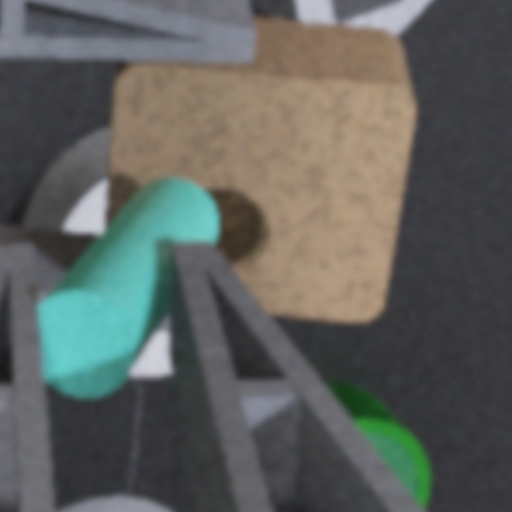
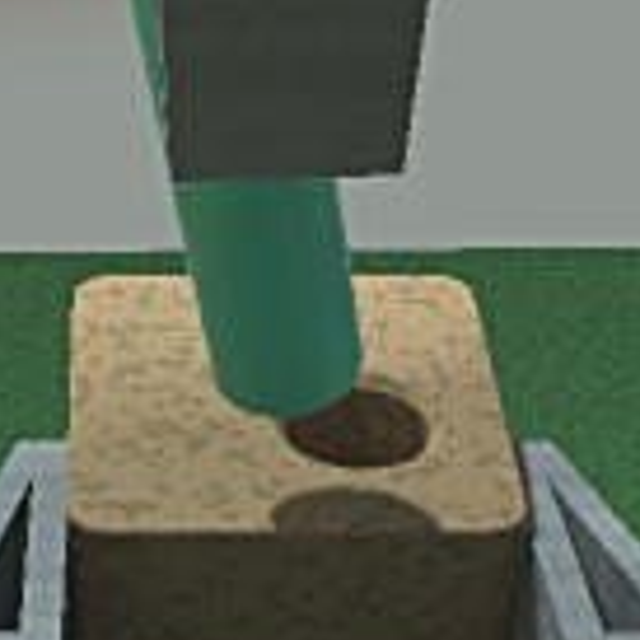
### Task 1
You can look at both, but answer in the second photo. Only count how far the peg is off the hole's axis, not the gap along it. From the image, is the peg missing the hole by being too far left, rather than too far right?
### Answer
Yes
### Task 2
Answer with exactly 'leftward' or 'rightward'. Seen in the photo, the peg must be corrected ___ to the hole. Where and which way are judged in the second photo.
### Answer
rightward
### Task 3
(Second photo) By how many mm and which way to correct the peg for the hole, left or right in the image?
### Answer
4.7 mm right
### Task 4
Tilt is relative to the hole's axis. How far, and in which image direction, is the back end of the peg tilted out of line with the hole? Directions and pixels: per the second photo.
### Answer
9.0° to the left
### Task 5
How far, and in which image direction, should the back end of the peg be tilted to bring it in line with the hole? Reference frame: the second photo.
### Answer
9.0° to the right
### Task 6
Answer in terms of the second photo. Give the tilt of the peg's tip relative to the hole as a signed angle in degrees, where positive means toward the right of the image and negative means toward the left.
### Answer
+9.0°
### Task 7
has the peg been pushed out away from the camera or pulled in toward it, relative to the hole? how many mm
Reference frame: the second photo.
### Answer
pulled in toward the camera, 5.5 mm
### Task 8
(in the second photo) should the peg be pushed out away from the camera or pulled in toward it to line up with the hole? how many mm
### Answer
pushed out away from the camera, 5.5 mm
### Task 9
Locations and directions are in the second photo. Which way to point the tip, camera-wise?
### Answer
Toward the camera.
